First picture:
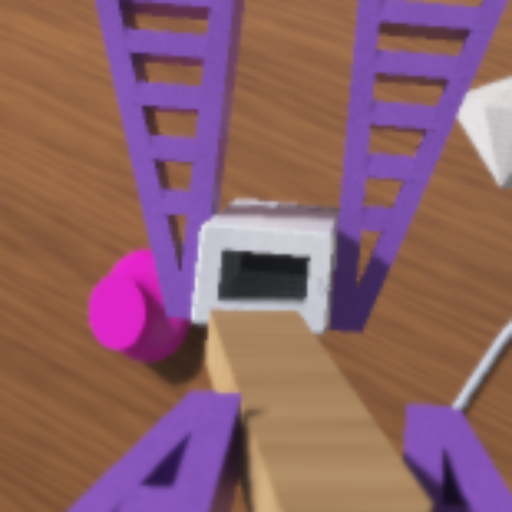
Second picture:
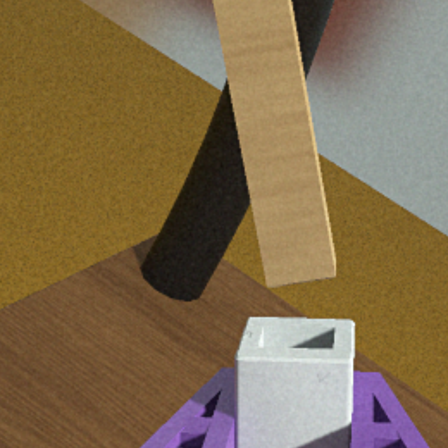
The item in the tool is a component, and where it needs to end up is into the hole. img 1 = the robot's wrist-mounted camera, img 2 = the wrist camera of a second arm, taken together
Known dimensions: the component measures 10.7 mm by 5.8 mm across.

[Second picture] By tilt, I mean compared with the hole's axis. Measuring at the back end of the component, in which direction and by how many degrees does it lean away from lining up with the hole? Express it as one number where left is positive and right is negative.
+11°
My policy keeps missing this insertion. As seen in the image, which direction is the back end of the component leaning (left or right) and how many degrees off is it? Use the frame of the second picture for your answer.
Left, 11 degrees
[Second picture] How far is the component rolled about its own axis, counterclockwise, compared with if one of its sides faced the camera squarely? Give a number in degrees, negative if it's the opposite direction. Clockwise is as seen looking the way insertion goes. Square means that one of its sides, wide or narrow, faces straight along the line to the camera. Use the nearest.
-8
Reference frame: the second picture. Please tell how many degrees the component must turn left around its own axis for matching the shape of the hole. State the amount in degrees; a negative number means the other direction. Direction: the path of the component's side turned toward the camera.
2
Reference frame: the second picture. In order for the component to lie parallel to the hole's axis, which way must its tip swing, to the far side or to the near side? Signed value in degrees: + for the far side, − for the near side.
1
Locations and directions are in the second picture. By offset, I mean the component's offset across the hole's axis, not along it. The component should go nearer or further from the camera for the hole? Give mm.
Nearer, 5.5 mm.
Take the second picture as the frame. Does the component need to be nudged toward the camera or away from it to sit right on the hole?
Toward it
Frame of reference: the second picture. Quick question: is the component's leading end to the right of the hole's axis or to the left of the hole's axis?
right
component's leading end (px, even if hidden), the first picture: [252, 334]
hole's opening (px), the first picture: [263, 278]
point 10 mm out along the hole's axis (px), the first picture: [256, 290]
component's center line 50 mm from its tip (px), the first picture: [308, 453]
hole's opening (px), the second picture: [297, 337]
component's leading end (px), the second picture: [302, 276]
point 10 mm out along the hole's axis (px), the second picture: [298, 275]
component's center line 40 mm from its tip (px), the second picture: [257, 25]
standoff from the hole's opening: 7.3 mm
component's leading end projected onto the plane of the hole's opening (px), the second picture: [302, 319]
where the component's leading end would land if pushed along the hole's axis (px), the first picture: [257, 324]
